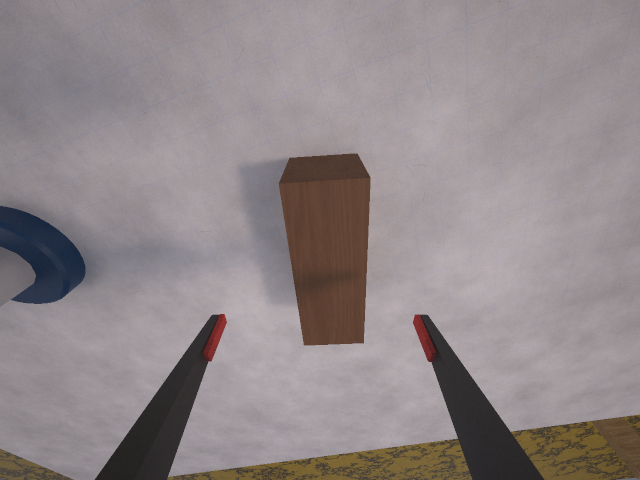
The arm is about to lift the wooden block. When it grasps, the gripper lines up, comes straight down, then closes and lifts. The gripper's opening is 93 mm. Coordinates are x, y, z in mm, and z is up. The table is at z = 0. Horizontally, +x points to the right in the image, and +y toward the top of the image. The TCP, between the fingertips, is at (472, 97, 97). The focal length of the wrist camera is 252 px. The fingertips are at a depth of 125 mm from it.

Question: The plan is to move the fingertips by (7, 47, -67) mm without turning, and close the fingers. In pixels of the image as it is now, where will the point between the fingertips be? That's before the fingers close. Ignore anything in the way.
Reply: (331, 181)

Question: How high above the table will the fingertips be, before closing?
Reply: 30 mm

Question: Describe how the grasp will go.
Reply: It's held firmly, and lifts cleanly.
